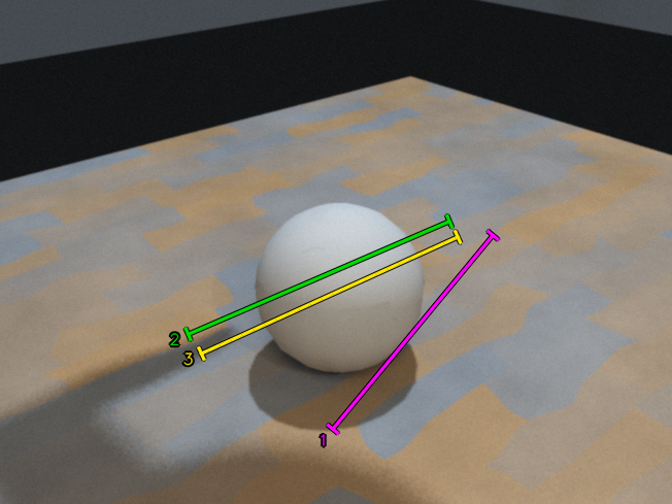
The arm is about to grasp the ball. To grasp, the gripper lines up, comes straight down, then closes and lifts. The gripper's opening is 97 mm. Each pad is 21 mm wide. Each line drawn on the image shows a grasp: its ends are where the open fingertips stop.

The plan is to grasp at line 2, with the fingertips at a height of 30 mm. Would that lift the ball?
Yes.
